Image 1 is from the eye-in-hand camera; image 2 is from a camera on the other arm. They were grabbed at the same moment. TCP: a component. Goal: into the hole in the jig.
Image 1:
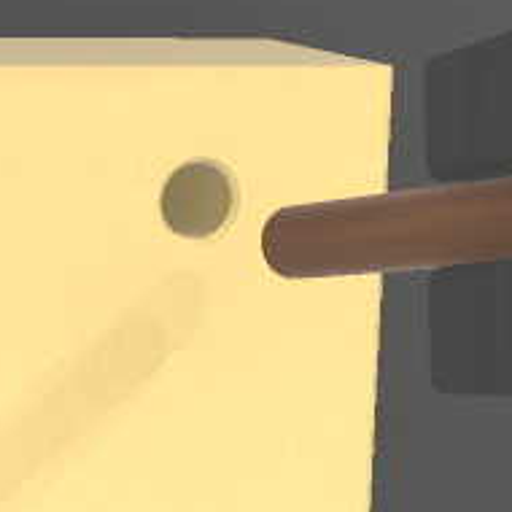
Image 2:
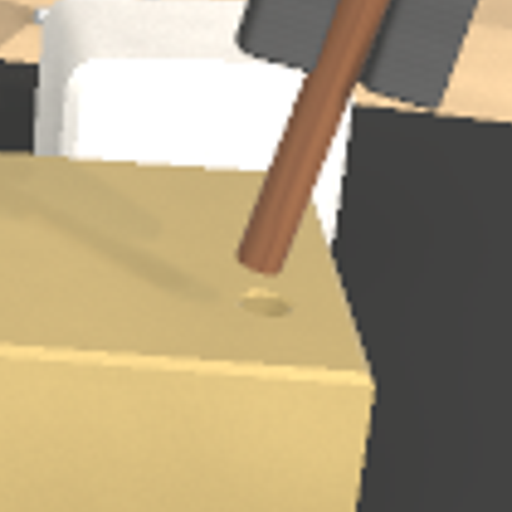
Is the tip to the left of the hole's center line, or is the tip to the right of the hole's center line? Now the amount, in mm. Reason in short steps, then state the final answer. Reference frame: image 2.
Tip at (258, 262), hole at (265, 303)
Gap along the axis ≈ 7.3 mm
Pushed straight in, it lands at (251, 318)
Its miss has a component of 12.1 px to the left
Scale that way ≈ 8.55 px/mm
Offset = 12.1 / 8.55 = 1.4 mm
Answer: Left, 1.4 mm

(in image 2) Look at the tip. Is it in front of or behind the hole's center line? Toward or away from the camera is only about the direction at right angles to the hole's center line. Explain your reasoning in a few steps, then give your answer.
Image 2: tip at (258, 262), hole at (265, 303)
Image 1: tip at (293, 242), hole at (199, 201)
Let g be the gap along the axis, d the offset away from image 2's camera, and s the offset to the right in image 2
s ≈ -1.4 mm
In image 2 it looks 4.6 mm out along the axis: 0.91 g + 0.42 d = 4.6
In image 1 it looks 7.8 mm out along the axis: 0.45 g - 0.88 d - 0.18 s = 7.8
Solving: g = 7.3 mm, d = -4.8 mm
Answer: In front

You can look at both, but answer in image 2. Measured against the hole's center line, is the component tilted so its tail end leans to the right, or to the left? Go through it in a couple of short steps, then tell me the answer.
Tip at (258, 262)
30 mm back along its center line: (349, 31)
If it were straight, that would be at (289, 18)
The difference has a component of 61.3 px to the right
At about 9.23 px/mm, that's 61.3 / 9.23 = 6.6 mm
Its tail end leans asin(6.6 / 30) = 13° that way, so its tip points to the left
Answer: Right

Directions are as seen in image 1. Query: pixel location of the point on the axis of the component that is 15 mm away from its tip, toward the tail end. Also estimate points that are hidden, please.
(396, 231)

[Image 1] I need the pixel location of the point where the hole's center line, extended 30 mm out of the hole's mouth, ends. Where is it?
(388, 271)

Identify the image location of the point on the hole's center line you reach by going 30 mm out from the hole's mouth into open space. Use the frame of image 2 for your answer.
(295, 68)

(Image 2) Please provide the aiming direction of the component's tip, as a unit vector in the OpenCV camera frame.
[-0.25, 0.88, 0.40]

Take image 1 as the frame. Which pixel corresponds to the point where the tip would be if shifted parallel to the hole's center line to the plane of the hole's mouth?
(251, 226)
